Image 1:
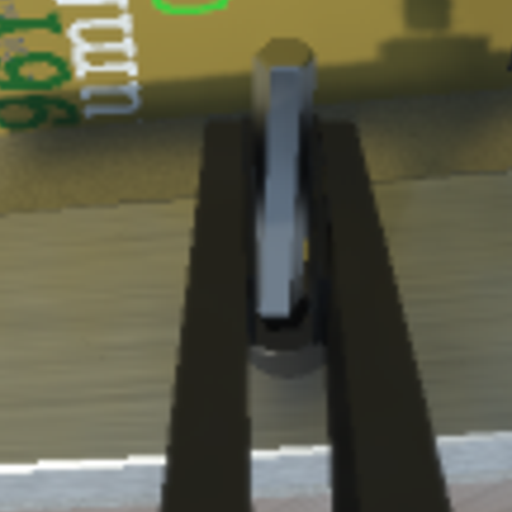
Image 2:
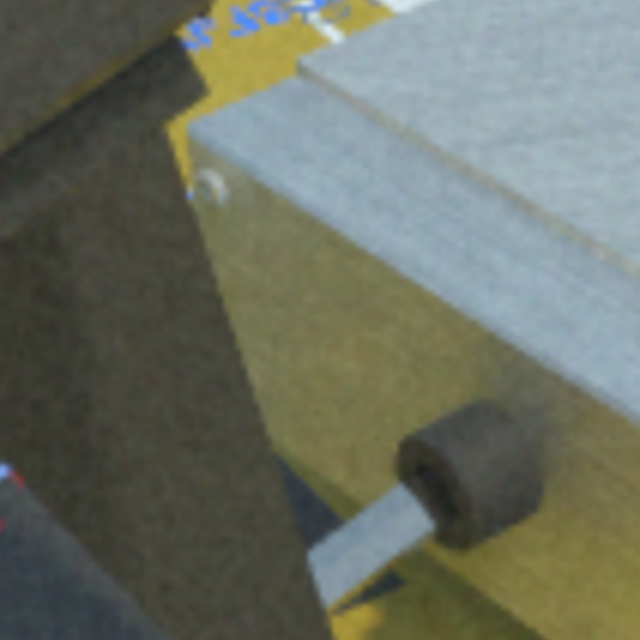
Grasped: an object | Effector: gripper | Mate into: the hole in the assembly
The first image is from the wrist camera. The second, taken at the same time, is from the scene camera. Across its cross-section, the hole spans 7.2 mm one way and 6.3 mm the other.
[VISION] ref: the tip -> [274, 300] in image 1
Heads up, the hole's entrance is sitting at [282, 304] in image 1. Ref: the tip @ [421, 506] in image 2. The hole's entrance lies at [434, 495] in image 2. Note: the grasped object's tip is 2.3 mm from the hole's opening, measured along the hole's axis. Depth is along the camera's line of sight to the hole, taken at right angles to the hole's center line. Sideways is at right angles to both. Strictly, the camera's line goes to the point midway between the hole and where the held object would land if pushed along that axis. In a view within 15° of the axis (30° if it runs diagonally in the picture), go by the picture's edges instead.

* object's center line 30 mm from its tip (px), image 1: [282, 111]
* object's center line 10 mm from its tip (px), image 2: [340, 567]
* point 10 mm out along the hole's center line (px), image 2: [355, 537]
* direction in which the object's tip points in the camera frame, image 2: [0.80, -0.56, 0.22]
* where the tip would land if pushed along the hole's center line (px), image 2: [439, 497]
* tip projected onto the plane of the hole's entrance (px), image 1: [275, 307]

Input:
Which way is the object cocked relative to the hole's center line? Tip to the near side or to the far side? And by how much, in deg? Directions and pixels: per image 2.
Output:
near side, 20°

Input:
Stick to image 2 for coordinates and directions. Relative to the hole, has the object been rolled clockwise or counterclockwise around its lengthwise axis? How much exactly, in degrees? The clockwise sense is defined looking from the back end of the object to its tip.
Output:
0°

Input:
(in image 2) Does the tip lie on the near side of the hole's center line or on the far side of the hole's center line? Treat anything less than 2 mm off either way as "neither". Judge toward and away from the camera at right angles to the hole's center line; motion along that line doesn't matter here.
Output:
neither
